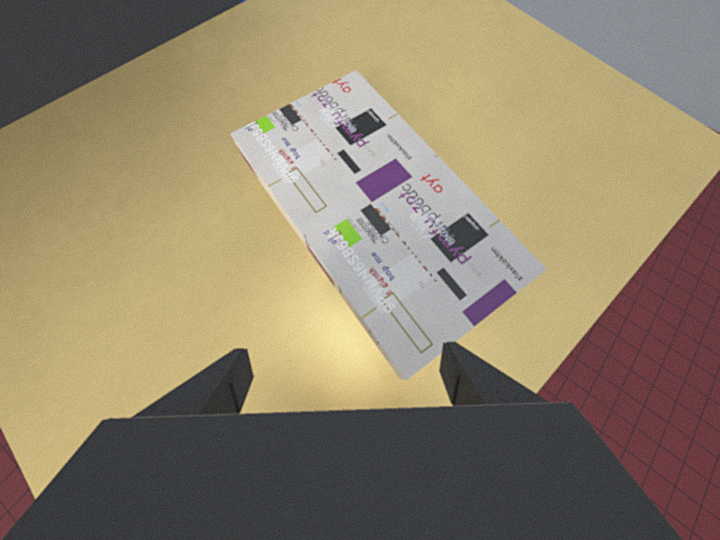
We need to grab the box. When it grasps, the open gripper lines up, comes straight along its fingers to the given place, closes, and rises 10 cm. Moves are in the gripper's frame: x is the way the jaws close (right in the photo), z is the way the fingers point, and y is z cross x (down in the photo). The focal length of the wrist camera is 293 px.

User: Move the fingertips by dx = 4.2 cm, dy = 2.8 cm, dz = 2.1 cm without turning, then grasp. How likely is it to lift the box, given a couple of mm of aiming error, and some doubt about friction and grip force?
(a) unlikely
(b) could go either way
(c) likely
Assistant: a
